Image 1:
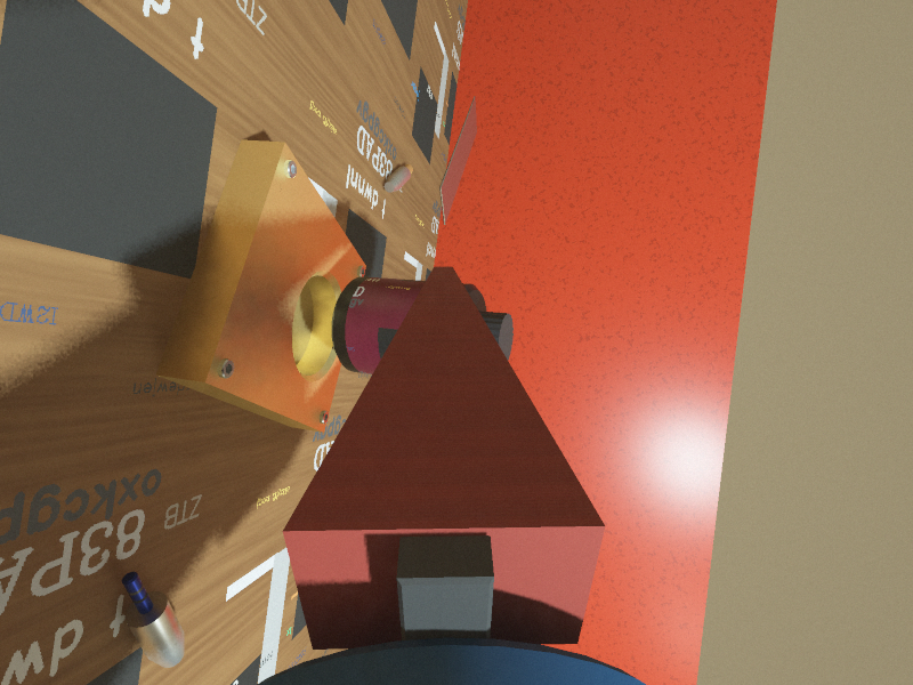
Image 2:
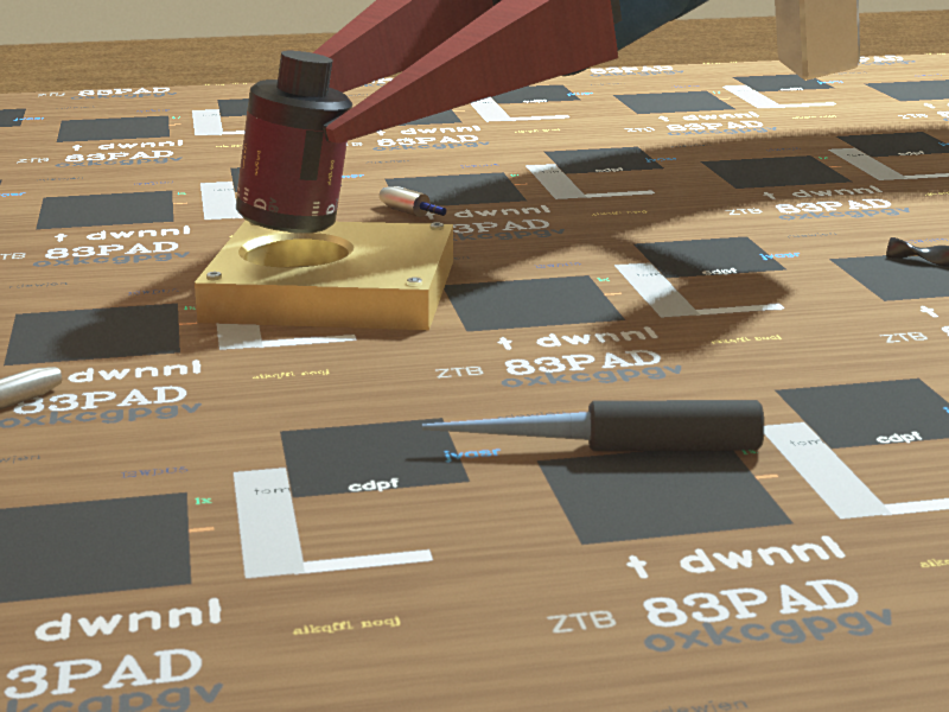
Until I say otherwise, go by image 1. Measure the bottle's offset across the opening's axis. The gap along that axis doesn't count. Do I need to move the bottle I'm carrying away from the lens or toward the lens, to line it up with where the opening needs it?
I need to move it toward the lens.
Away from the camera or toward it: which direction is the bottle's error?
Away from the camera.
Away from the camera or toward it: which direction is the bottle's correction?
Toward the camera.
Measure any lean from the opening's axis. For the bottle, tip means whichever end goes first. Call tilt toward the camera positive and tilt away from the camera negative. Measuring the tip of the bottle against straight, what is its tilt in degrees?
-10°
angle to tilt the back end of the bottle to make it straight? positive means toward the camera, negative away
-10°
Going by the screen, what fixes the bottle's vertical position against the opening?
Bring it lower
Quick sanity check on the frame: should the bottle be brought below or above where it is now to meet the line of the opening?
Below
